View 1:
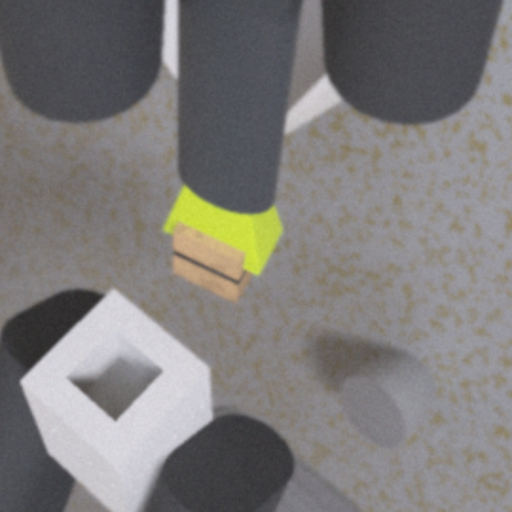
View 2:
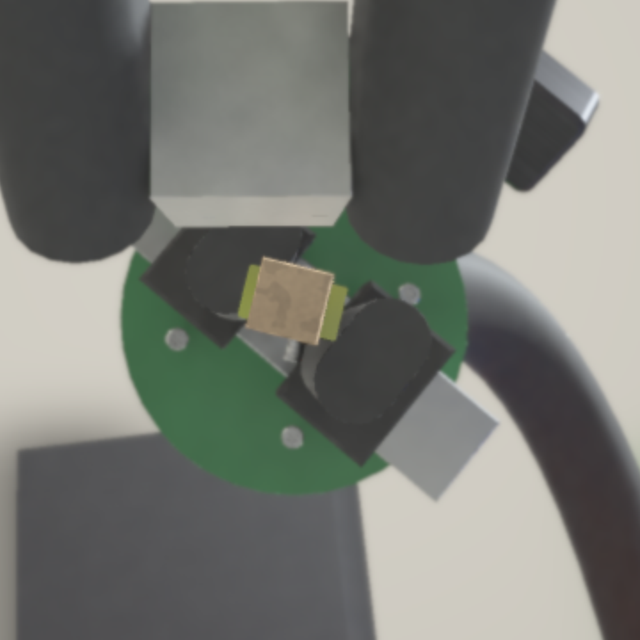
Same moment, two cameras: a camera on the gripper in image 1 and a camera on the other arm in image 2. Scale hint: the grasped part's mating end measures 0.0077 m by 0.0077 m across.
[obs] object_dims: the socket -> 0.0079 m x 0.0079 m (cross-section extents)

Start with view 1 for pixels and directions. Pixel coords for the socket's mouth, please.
(114, 374)

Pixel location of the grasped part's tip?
(220, 260)

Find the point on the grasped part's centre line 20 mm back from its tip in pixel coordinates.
(226, 171)

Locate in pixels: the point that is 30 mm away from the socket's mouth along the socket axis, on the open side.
(86, 247)

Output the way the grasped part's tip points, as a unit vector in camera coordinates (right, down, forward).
[-0.03, 0.56, 0.83]

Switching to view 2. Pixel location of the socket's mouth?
(253, 148)

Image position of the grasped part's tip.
(289, 300)

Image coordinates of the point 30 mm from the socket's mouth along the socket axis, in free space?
(256, 187)

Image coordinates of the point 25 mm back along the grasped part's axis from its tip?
(297, 304)

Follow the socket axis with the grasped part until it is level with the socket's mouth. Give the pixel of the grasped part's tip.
(291, 298)

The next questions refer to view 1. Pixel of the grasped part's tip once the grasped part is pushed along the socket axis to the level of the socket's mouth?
(222, 303)

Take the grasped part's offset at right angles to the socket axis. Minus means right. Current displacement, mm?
-13 mm

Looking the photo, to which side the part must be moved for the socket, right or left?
Left

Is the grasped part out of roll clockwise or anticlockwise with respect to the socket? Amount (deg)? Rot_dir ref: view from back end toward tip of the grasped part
anticlockwise, 14°

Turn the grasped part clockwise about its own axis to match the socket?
yes

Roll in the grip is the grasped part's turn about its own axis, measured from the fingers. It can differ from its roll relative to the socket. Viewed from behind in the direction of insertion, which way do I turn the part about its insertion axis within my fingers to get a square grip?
Anticlockwise

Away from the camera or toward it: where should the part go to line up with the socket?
Toward it

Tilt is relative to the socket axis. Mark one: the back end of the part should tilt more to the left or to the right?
left

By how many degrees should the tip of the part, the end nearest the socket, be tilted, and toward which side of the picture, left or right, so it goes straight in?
2° to the right

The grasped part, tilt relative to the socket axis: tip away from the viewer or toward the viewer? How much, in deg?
away, 3°

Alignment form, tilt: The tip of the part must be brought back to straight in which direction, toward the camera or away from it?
The tip must be brought back 3° toward the camera.
